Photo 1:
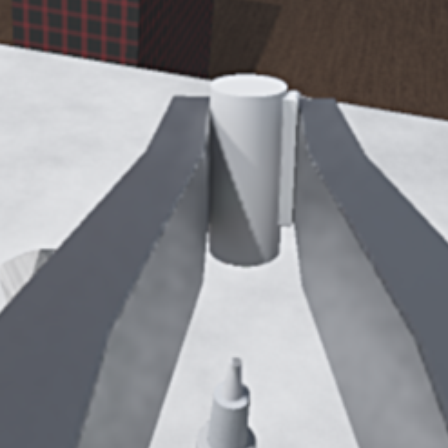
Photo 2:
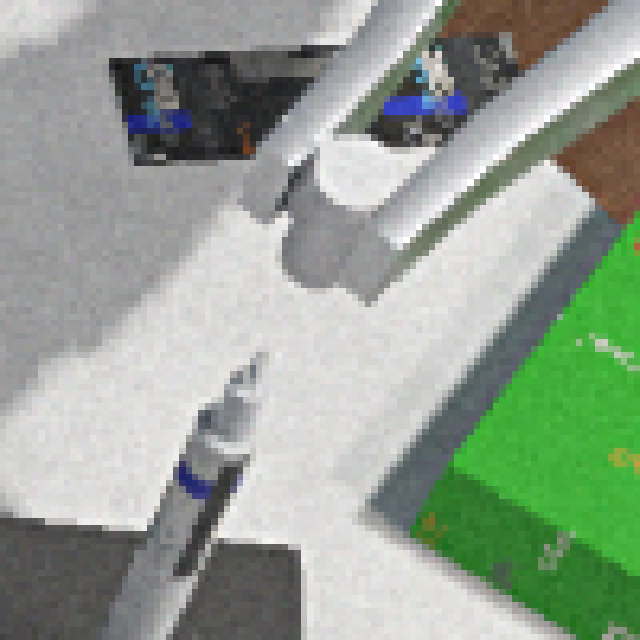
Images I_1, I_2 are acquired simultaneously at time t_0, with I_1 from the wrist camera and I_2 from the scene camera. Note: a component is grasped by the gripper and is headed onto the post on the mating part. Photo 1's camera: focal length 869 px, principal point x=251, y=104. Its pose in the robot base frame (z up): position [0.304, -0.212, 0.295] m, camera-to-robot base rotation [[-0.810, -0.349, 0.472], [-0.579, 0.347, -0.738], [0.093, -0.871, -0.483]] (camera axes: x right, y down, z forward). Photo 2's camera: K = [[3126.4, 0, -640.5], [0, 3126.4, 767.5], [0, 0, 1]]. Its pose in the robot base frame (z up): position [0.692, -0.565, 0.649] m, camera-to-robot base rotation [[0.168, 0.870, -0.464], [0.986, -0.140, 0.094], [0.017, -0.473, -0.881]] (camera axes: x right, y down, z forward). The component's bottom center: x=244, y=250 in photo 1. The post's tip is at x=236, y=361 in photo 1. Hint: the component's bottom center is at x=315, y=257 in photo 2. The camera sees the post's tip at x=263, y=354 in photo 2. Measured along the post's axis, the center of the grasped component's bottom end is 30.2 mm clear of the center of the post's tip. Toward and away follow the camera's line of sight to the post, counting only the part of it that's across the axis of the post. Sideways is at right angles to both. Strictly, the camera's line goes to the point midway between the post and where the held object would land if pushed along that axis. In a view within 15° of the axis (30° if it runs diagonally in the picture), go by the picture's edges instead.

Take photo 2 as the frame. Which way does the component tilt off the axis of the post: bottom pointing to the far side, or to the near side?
far side
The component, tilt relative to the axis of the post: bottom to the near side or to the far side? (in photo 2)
far side
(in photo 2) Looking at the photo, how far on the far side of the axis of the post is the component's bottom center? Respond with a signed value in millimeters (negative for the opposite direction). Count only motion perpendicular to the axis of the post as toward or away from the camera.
0.8
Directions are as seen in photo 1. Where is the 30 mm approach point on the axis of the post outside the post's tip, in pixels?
x=249, y=248
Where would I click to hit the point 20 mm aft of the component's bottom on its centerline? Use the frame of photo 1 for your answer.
x=246, y=153
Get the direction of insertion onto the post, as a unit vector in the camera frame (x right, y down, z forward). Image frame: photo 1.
[-0.09, 0.87, 0.48]
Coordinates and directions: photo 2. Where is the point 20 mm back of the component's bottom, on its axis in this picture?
x=339, y=206
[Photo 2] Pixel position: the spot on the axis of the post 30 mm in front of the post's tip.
x=307, y=258
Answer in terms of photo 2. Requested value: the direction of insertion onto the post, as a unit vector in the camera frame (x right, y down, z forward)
[-0.02, 0.47, 0.88]
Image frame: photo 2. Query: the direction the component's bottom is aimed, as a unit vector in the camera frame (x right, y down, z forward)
[0.08, 0.30, 0.95]
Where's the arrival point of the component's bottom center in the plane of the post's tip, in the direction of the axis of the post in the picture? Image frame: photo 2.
x=271, y=354
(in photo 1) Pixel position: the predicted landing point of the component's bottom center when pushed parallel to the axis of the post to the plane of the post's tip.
x=231, y=365
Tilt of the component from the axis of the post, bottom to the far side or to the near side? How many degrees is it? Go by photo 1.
near side, 11°
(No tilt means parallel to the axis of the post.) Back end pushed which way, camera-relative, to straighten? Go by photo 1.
Toward the camera.
